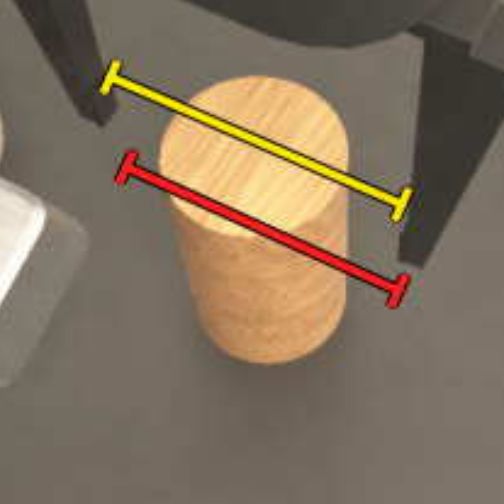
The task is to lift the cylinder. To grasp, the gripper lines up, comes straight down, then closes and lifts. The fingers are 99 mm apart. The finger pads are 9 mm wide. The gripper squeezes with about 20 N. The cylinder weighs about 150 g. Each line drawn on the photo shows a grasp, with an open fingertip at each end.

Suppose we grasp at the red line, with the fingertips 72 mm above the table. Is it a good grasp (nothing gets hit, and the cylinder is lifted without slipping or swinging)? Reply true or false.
true
